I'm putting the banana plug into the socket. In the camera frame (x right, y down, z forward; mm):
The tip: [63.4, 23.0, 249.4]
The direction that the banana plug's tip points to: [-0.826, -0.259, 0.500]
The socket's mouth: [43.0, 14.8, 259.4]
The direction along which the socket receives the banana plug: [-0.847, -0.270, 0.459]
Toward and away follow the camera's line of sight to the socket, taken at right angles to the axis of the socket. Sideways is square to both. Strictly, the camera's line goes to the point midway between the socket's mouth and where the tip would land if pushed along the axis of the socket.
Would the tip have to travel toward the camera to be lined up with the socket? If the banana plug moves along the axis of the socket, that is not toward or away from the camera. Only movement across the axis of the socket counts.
Yes
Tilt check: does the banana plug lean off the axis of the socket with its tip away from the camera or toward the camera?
Away
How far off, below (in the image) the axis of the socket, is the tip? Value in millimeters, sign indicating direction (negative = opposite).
1.6
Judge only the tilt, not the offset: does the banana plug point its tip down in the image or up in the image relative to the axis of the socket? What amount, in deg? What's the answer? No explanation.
Down, 0.2°
